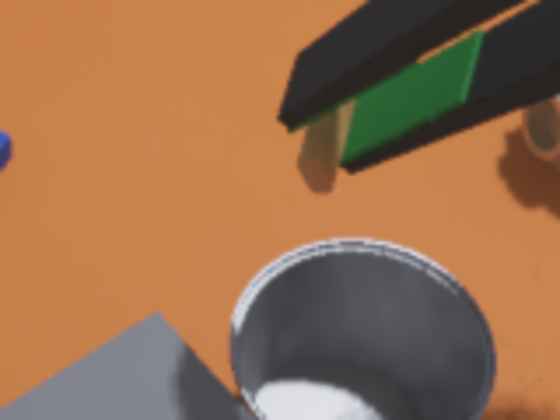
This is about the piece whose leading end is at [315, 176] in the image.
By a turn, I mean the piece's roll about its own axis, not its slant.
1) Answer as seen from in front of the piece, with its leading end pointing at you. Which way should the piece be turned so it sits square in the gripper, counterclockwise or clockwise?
counterclockwise
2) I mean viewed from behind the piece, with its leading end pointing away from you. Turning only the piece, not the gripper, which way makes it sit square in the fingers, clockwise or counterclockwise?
clockwise
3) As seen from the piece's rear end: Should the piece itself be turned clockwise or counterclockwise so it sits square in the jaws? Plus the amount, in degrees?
29° clockwise
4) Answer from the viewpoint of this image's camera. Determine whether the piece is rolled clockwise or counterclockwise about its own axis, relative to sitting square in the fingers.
clockwise
